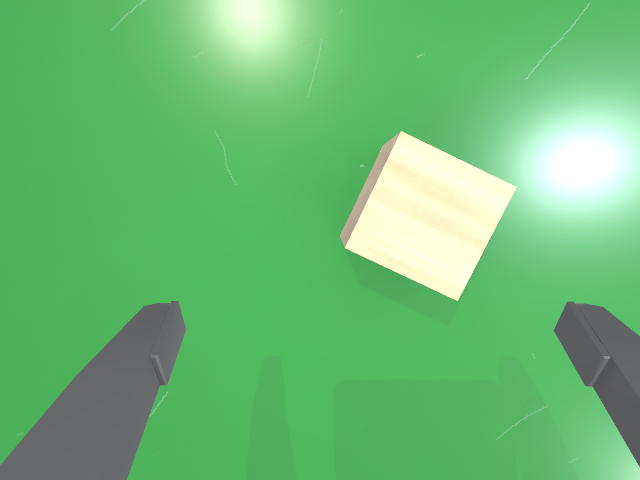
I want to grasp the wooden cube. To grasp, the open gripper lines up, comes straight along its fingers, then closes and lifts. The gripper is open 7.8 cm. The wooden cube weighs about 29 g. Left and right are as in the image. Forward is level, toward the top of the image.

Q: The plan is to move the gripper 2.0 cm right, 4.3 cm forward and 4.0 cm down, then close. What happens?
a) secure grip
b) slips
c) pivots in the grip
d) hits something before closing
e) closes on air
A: b

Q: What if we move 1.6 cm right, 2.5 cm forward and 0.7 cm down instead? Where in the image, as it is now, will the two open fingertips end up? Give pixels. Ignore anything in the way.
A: (264, 194) and (626, 194)

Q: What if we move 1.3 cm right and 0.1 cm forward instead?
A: (243, 312) and (620, 313)

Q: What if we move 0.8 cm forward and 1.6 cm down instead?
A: (203, 263) and (525, 264)

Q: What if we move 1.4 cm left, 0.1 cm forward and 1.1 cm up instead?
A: (85, 326) and (513, 326)

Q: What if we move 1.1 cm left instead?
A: (129, 314) and (505, 315)

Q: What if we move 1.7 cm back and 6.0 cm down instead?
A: (239, 313) and (462, 314)
